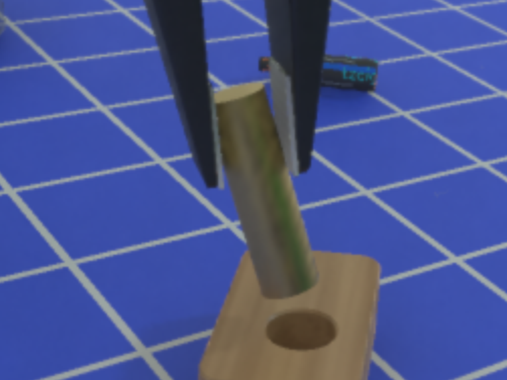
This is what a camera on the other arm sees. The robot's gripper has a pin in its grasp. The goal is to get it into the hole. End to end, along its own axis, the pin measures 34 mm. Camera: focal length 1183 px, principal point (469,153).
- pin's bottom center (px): (290,285)
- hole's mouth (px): (301,328)
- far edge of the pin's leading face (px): (292,274)
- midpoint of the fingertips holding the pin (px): (251,170)
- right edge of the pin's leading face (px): (319,278)
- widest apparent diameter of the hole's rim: 71 px
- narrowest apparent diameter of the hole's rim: 39 px
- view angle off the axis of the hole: 56.5°
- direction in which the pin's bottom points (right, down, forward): [0.22, 0.93, 0.30]
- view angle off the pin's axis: 68.6°
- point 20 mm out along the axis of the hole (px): (306,223)
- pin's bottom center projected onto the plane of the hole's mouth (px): (289,322)
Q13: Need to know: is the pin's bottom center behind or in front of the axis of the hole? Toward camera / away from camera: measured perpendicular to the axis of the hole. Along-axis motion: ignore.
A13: behind
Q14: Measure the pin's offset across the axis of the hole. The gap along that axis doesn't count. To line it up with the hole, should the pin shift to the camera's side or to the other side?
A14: the camera's side
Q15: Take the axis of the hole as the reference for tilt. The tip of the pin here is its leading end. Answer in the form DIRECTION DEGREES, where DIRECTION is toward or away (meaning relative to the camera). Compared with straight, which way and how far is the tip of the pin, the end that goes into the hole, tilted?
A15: toward 8.9
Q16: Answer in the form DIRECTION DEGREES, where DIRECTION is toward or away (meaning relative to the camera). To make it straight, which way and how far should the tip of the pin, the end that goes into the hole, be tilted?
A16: away 8.9
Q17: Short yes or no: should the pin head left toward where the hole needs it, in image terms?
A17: No
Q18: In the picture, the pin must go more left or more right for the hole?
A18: More right
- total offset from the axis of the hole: 2.7 mm
